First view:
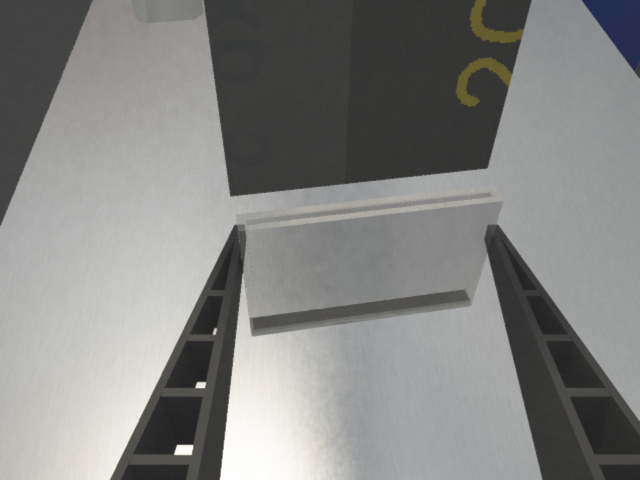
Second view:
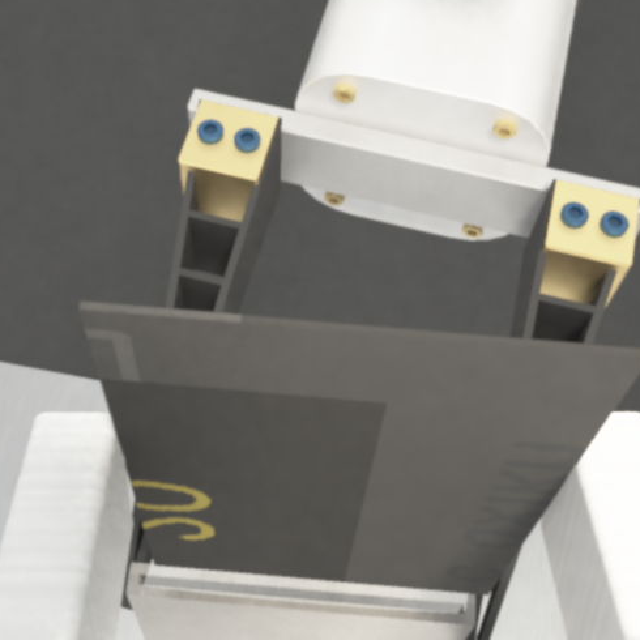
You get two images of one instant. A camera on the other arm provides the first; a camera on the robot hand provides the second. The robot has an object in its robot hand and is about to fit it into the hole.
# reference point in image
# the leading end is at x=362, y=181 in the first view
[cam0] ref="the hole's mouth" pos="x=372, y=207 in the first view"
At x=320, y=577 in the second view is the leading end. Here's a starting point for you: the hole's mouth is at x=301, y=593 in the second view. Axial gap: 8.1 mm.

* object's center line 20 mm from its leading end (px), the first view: x=368, y=95
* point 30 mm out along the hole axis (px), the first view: x=384, y=83
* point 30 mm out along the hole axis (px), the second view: x=307, y=537
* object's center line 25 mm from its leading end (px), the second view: x=329, y=529
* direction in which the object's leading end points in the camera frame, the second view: [-0.02, 0.53, 0.84]
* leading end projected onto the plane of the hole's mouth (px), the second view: x=318, y=591
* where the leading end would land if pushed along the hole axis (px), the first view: x=359, y=210
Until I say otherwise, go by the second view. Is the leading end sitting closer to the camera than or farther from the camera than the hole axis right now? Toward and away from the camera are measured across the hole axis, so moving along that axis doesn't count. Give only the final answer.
farther
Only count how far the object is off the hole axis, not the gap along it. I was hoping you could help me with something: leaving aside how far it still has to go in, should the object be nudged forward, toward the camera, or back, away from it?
forward
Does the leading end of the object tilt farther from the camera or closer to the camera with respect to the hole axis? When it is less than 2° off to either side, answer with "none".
none
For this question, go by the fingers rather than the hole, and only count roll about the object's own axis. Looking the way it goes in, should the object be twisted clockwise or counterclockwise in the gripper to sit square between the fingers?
It should be twisted counterclockwise in the gripper.
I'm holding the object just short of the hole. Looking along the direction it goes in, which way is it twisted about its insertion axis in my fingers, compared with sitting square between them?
Clockwise
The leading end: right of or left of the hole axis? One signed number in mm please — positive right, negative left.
2.9
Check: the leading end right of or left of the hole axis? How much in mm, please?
2.9 mm right
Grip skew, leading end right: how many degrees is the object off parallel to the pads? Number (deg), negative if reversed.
-1.4
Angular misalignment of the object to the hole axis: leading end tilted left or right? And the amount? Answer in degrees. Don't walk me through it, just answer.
0.1° left
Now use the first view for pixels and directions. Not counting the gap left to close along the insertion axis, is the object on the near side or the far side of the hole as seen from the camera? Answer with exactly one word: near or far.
near
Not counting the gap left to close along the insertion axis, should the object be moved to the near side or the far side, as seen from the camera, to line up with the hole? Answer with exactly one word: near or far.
far
